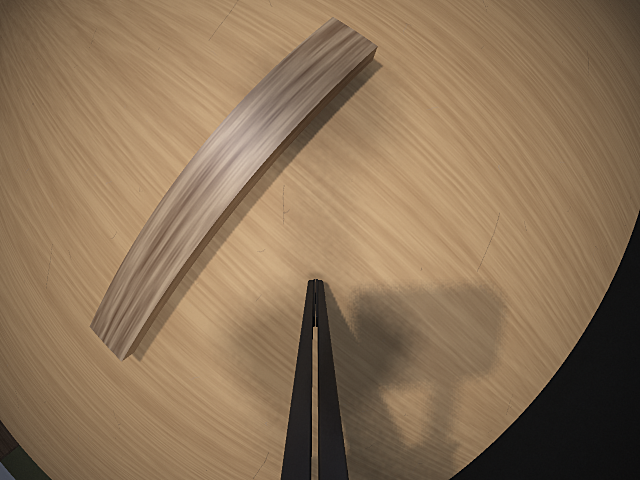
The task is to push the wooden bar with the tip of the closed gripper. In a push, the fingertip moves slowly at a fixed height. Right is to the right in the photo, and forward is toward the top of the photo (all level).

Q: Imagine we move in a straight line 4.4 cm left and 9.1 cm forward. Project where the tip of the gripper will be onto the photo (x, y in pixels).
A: [230, 105]

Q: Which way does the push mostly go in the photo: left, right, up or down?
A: up

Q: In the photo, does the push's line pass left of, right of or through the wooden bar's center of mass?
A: Right of it

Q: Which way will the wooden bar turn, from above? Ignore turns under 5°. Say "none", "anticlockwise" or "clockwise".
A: anticlockwise
